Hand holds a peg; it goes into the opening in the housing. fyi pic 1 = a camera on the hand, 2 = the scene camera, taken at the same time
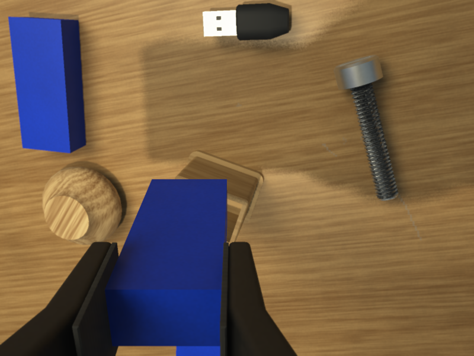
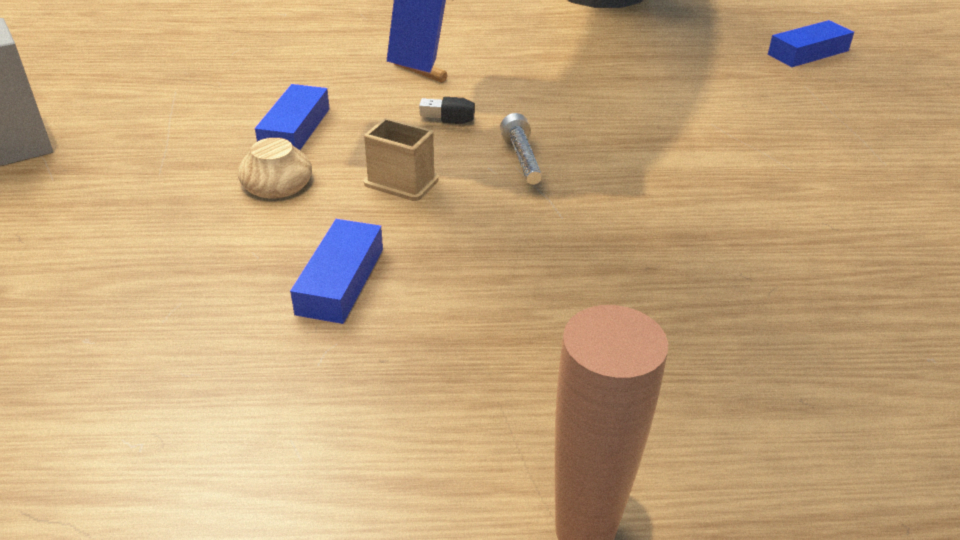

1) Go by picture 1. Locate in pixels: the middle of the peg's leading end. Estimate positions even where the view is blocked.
[190, 200]
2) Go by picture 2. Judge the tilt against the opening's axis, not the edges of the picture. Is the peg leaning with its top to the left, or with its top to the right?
Top to the right
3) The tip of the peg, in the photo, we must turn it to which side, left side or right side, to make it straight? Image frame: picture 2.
right
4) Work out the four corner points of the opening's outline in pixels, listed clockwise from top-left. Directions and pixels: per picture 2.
[368, 134], [385, 119], [429, 131], [412, 146]
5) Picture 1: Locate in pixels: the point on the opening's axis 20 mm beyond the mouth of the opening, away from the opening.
[189, 236]
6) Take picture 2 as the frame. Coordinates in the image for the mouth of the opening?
[398, 132]
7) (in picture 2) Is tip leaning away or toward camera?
away
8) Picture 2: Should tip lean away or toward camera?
toward
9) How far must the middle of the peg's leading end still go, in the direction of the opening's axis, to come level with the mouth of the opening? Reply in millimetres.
29.2 mm
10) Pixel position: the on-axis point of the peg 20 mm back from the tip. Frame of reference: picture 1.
[182, 236]
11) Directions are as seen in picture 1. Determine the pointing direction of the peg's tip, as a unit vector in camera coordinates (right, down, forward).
[0.00, -0.40, 0.92]
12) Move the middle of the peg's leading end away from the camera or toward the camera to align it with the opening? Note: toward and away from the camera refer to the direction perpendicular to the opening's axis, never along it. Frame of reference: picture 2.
Toward
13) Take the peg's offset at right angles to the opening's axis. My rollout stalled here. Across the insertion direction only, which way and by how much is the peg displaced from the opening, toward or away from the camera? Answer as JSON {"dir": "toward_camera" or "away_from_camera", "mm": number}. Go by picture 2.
{"dir": "away_from_camera", "mm": 14.8}
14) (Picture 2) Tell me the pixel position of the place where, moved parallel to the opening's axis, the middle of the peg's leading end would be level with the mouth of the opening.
[413, 116]
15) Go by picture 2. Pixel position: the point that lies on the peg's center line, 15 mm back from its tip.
[415, 31]
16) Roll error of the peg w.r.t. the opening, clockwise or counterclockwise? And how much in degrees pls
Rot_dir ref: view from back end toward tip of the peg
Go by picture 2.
17.0 degrees counterclockwise
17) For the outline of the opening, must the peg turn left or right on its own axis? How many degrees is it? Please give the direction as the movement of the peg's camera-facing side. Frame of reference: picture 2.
17.0 degrees left
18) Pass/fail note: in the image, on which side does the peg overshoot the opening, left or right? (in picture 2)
Right
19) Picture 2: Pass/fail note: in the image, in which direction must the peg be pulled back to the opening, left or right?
Left
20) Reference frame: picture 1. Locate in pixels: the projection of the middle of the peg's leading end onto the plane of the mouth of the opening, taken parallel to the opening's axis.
[213, 169]
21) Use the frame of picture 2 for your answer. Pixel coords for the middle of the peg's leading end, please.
[411, 60]
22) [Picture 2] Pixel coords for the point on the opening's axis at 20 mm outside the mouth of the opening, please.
[396, 94]
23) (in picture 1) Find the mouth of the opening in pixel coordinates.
[204, 212]
